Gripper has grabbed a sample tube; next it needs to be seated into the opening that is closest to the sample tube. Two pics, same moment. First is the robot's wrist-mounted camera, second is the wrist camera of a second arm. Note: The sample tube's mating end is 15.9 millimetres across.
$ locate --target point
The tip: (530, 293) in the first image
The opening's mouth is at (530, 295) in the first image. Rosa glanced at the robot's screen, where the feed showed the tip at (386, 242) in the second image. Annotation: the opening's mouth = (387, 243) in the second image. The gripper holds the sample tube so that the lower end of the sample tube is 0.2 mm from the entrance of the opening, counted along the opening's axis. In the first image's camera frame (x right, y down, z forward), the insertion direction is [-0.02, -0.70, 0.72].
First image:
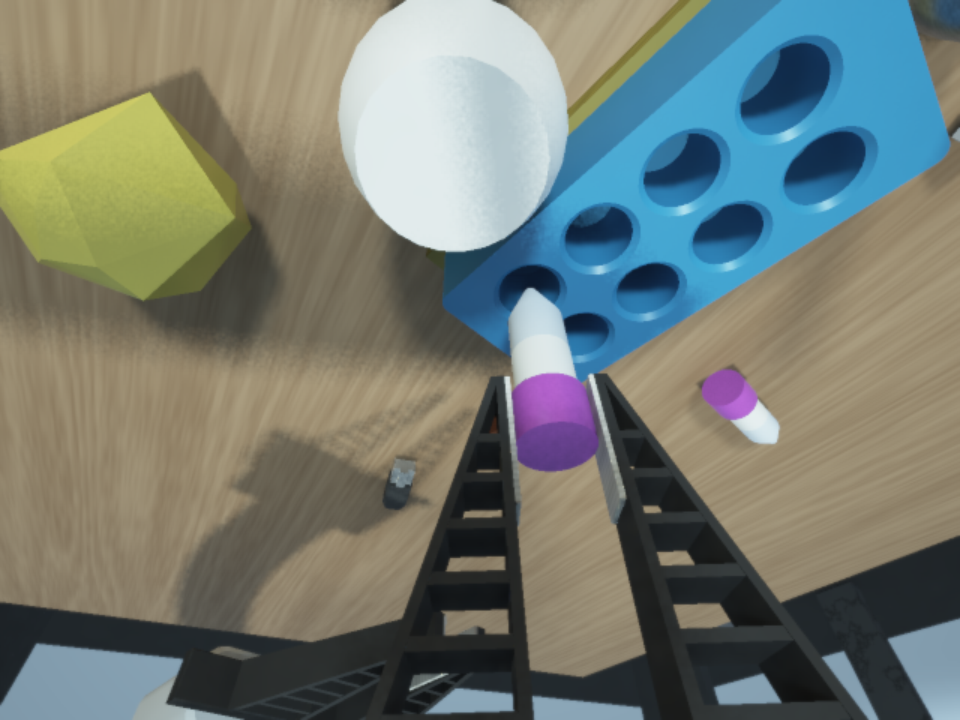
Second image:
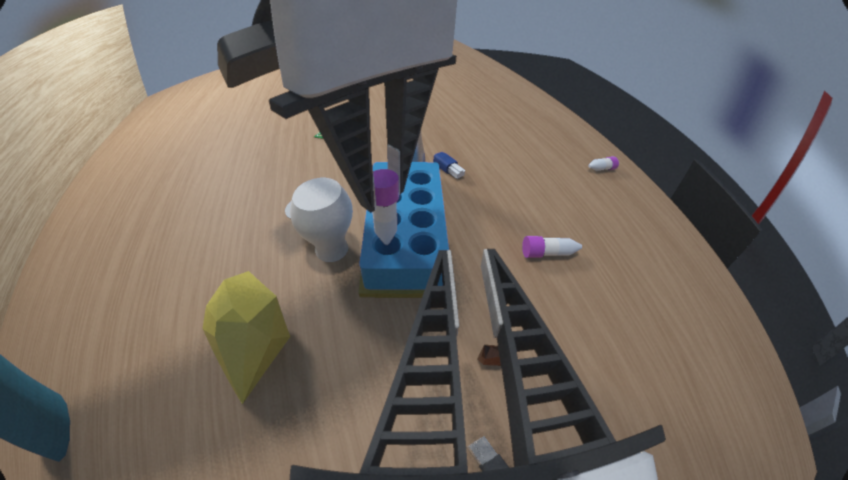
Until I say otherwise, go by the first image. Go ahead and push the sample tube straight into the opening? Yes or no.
Yes. It's lined up and straight, so push it straight in.
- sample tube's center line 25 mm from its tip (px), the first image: (539, 346)
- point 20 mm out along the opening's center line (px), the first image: (536, 337)
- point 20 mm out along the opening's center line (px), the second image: (386, 224)
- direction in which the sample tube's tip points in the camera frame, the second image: [-0.05, 0.66, 0.75]
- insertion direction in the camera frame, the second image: [-0.05, 0.65, 0.75]
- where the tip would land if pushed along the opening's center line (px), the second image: (386, 242)
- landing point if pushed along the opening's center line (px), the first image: (530, 292)
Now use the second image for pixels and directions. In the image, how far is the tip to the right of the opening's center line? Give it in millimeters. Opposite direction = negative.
-1
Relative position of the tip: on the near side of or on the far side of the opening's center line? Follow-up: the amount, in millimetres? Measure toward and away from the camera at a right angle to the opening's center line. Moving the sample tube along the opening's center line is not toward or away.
1 mm to the far side
